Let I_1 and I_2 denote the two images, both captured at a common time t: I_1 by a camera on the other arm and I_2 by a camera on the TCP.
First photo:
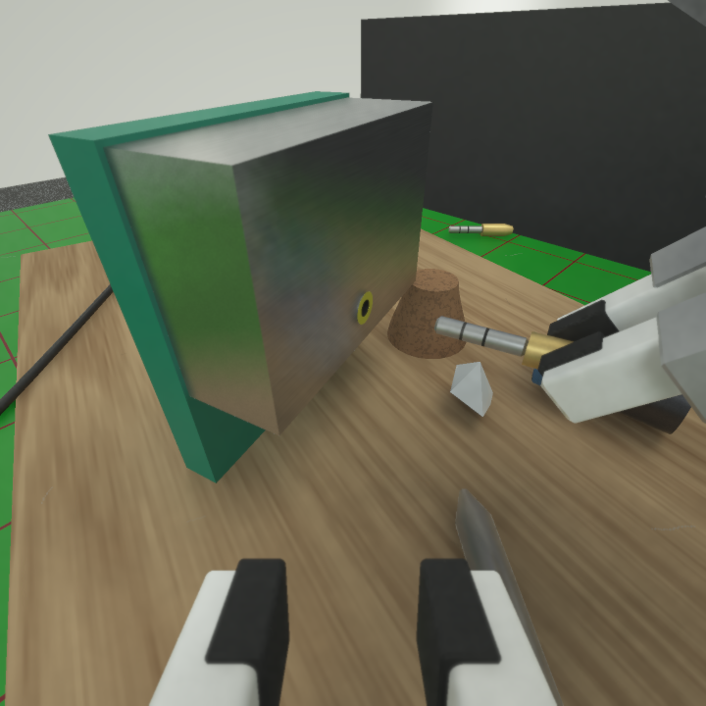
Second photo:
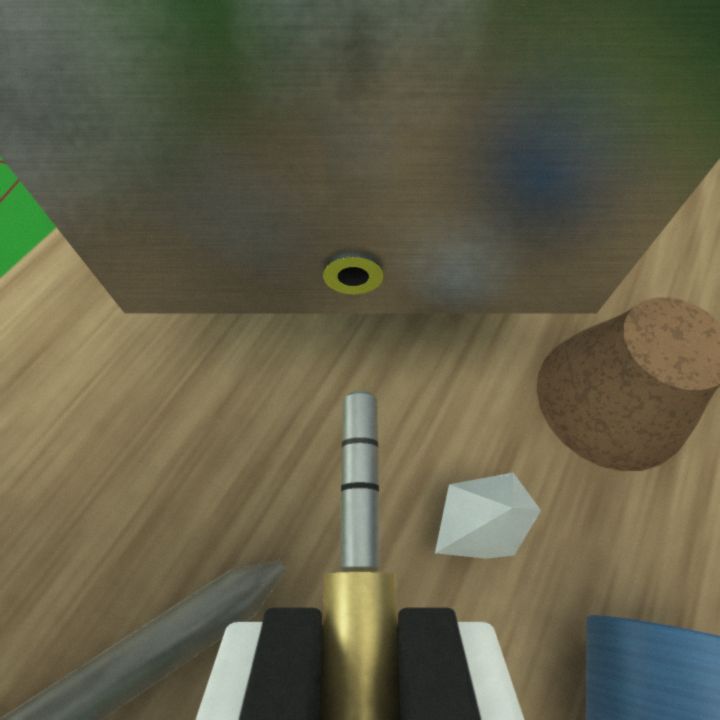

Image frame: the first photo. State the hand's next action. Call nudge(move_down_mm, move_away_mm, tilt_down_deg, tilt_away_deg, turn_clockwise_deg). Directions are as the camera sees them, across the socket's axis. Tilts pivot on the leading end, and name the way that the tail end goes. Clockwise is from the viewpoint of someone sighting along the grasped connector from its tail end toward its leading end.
nudge(1.1, -1.0, 0, 0, 0)
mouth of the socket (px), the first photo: (365, 308)
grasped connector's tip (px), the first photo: (436, 324)
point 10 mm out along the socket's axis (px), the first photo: (389, 314)
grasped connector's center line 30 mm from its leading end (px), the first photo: (526, 348)
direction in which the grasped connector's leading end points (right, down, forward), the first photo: [-0.88, -0.28, 0.38]
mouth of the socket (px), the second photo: (353, 276)
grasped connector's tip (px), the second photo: (359, 395)
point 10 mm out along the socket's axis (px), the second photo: (352, 317)
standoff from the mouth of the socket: 27.2 mm
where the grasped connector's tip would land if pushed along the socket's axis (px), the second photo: (359, 275)
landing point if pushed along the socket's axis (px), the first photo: (366, 305)
